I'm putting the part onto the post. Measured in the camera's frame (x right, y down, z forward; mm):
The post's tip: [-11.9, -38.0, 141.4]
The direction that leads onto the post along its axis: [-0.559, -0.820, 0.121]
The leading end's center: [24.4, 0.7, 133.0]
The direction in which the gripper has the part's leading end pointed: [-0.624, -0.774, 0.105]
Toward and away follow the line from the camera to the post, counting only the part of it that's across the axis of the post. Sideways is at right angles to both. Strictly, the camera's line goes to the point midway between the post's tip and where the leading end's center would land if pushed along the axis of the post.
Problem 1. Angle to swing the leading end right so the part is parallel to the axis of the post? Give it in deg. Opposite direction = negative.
4

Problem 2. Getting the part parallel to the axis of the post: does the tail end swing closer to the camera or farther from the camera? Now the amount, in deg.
closer, 1°

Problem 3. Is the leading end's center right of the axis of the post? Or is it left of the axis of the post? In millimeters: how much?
right, 8.4 mm

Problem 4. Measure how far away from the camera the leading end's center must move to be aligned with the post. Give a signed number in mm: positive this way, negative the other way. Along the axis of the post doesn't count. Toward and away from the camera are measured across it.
1.0
